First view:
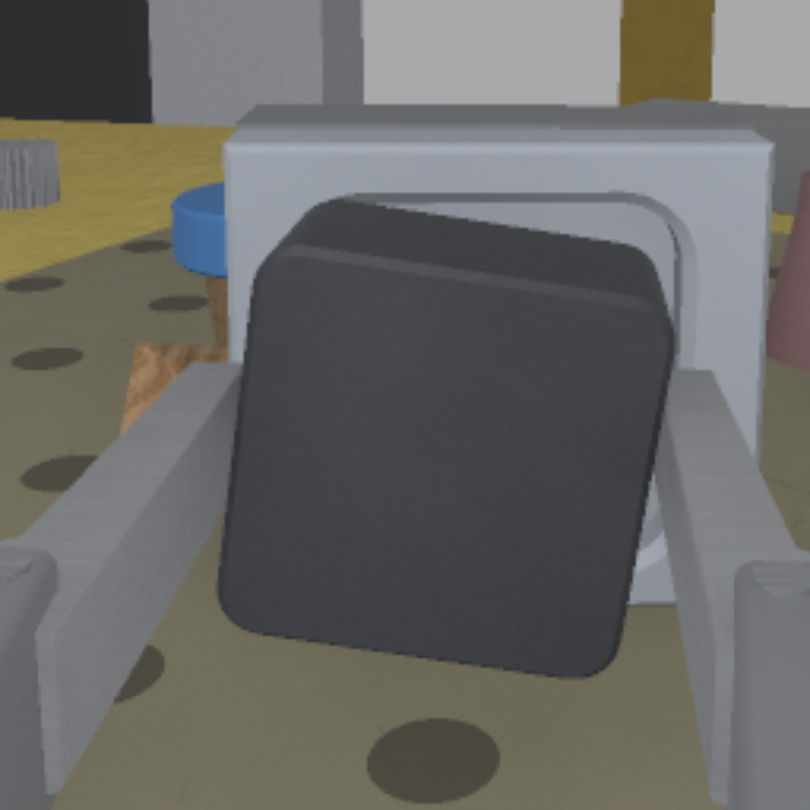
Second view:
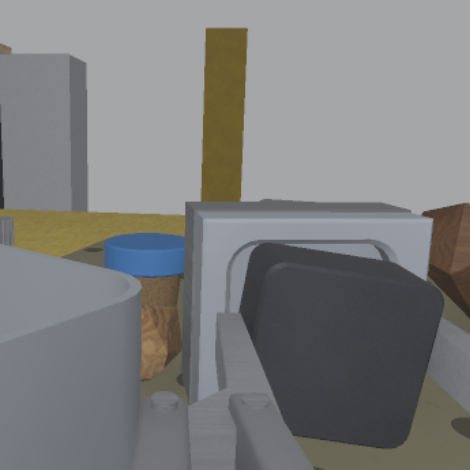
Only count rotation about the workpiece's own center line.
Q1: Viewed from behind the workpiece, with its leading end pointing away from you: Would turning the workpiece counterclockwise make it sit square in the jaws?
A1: yes
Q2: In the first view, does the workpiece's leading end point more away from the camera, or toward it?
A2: away
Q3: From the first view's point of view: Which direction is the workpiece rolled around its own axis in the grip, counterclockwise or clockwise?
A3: clockwise
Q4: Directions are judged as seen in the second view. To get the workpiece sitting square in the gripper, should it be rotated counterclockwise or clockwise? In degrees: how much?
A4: 8° counterclockwise
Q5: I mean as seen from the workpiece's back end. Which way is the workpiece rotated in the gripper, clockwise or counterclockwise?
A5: clockwise
